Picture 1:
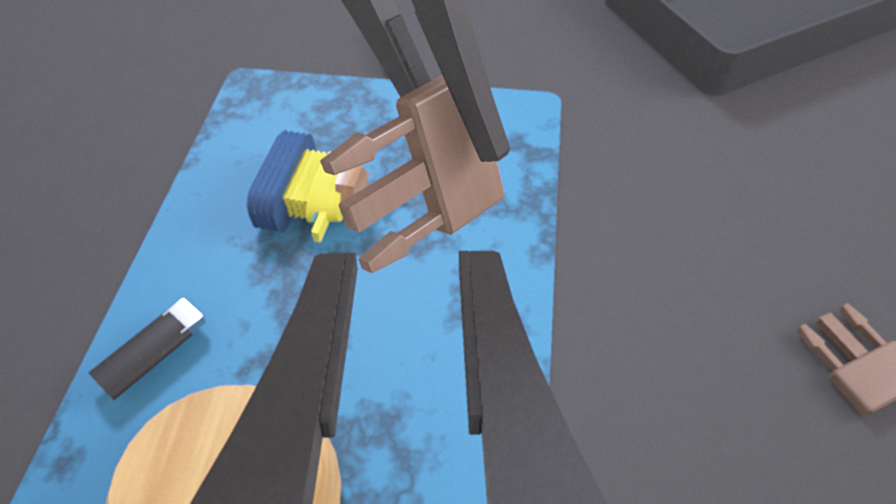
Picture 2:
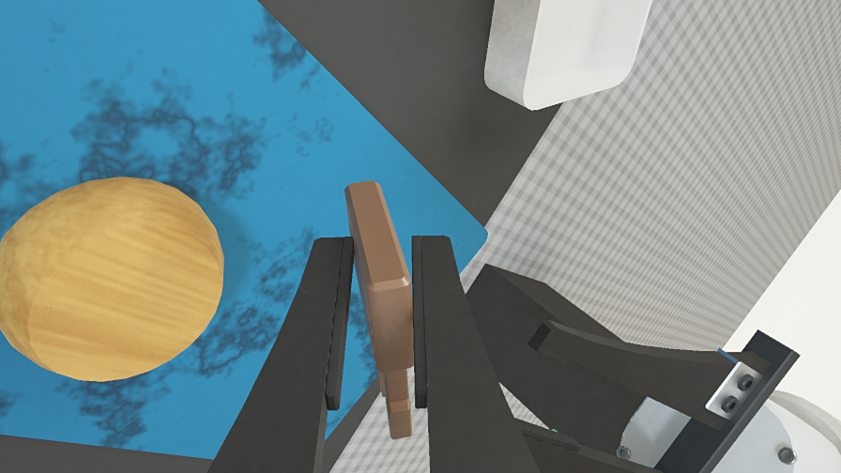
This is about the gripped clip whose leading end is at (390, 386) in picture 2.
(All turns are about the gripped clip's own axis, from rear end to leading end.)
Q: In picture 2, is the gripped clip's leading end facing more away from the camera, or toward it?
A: Away

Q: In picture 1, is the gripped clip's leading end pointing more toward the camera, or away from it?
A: Toward

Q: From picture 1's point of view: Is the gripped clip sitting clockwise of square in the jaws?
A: Yes

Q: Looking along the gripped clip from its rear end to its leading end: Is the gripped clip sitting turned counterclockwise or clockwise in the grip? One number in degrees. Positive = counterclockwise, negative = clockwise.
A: +11
